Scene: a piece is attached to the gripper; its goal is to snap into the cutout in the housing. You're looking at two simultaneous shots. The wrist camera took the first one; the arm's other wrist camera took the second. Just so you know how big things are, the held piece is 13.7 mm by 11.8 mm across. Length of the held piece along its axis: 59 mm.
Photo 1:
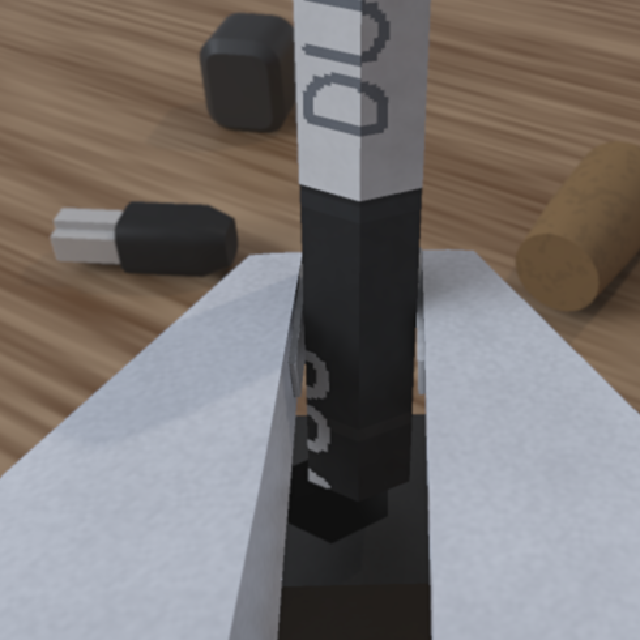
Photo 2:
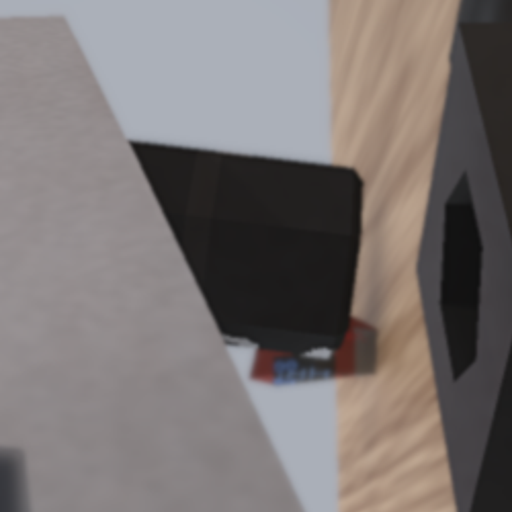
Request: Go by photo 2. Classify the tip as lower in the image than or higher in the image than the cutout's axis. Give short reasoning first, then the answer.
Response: Tip at [352, 265], cutout at [459, 277]
Gap along the axis ≈ 8.3 mm
Pushed straight in, it lands at [473, 267]
Its miss has a component of 10.1 px up in the image
Scale that way ≈ 14.29 px/mm
Offset = 10.1 / 14.29 = 0.7 mm
Answer: higher
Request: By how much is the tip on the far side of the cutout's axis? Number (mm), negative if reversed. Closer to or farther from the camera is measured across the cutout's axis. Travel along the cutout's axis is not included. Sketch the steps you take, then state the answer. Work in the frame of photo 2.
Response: Photo 2: tip at [352, 265], cutout at [459, 277]
Photo 1: tip at [360, 465], cutout at [335, 492]
Let g be the gap along the axis, d the offset away from photo 2's camera, and s the offset downward in photo 2
s ≈ -0.7 mm
In photo 2 it looks 7.2 mm out along the axis: 0.98 g + 0.2 d = 7.2
In photo 1 it looks 3.3 mm across the axis (right is positive): -0.61 d - 0.79 s = 3.3
Solving: g = 8.3 mm, d = -4.5 mm
Answer: -4.5
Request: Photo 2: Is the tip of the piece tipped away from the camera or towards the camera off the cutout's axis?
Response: towards
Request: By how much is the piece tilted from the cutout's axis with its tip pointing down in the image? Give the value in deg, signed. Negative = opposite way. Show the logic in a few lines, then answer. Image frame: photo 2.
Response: Tip at [352, 265]
10 mm back along its center line: [208, 247]
If it were straight, that would be at [206, 263]
The difference has a component of 16.2 px up in the image
At about 14.55 px/mm, that's 16.2 / 14.55 = 1.1 mm
Its back end leans asin(1.1 / 10) = 6° that way, so its tip points down in the image
Answer: 6
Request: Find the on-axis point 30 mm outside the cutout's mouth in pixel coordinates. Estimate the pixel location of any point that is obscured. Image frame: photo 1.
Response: [319, 315]
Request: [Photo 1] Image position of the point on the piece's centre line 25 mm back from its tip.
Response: [361, 291]
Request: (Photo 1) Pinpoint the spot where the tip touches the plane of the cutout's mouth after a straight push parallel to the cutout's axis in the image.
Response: [363, 509]
